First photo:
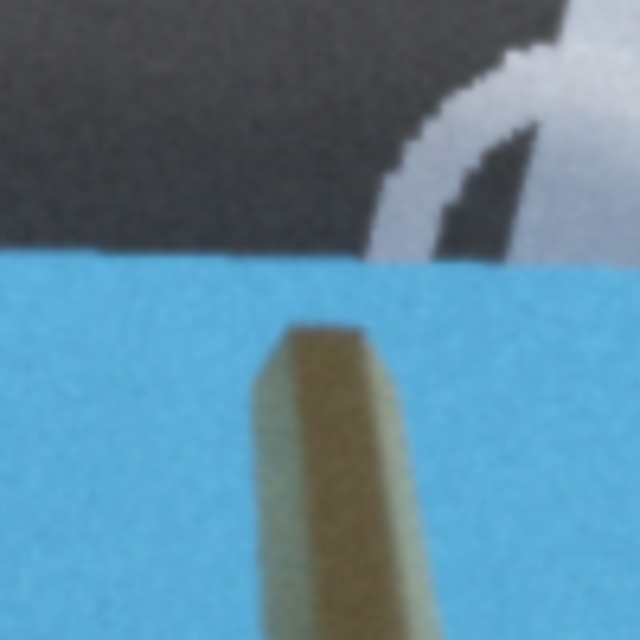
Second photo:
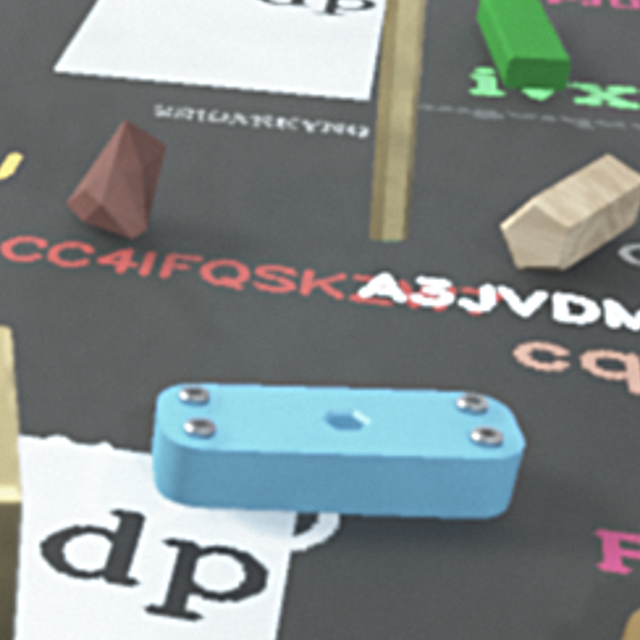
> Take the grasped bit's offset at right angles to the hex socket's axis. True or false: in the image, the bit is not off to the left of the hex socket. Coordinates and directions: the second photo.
True
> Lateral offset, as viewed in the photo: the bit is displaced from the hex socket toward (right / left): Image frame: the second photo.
Right
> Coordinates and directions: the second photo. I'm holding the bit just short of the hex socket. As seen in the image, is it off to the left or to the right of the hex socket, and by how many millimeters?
To the right, 1 mm
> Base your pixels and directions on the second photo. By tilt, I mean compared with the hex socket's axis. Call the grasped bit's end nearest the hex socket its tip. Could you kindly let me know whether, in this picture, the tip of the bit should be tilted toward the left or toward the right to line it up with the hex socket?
The tip should be tilted toward the left.
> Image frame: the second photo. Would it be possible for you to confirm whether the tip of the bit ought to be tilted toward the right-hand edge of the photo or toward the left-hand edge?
It ought to be tilted toward the left-hand edge.
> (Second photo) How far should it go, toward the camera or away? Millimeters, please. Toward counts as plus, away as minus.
-5 mm
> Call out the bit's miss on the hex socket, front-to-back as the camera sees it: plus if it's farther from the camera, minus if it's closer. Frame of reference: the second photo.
-5 mm
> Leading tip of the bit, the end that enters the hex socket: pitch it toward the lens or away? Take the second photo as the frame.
Away
